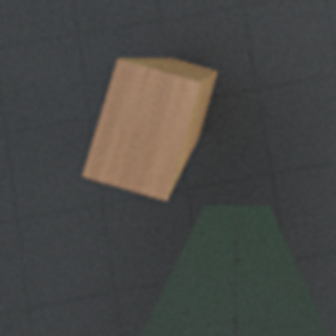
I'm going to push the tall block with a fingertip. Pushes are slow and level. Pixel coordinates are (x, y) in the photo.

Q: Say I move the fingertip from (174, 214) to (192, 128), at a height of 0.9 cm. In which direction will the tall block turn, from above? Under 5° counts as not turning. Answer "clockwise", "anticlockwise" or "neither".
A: anticlockwise
